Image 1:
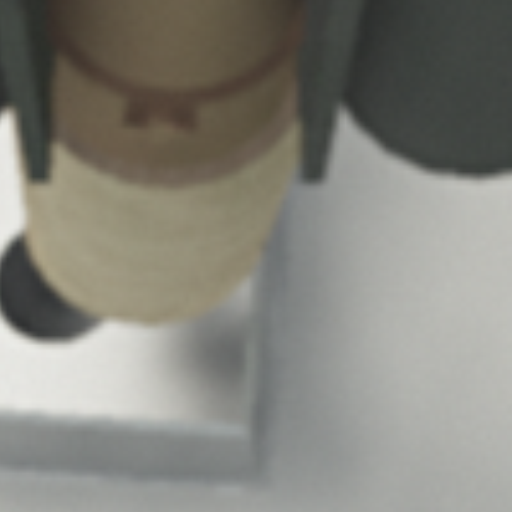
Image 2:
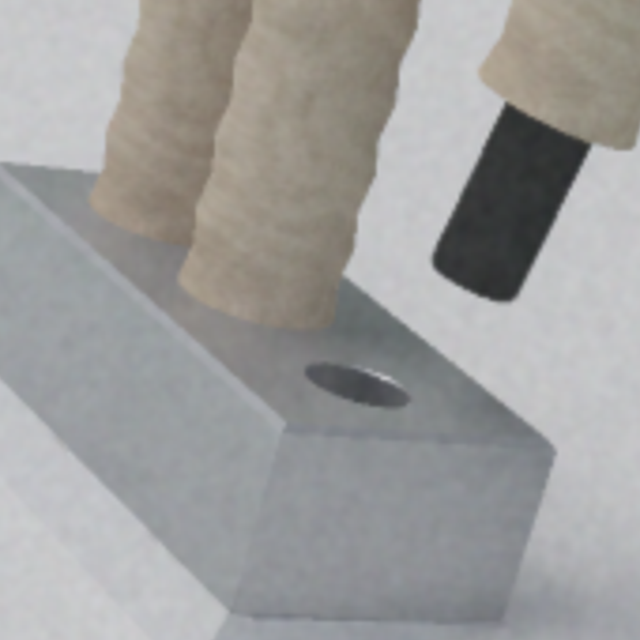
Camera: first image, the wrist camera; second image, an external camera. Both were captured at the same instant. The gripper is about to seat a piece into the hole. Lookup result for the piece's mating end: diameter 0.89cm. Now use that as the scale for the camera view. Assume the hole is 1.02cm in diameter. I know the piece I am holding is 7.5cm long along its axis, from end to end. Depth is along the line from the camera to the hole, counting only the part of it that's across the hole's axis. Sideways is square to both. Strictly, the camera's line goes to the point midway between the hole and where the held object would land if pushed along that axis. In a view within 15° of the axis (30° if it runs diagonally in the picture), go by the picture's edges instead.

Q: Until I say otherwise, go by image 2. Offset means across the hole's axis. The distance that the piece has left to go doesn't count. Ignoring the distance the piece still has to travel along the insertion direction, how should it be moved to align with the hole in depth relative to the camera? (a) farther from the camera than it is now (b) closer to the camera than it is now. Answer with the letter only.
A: b
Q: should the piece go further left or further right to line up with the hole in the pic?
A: further left
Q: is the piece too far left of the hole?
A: no
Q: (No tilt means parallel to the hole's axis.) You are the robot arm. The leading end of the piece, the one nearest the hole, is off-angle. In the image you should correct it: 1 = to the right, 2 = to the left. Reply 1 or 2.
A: 1
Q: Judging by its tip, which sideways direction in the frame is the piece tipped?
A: Left
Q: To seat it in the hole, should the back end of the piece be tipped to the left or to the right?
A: left
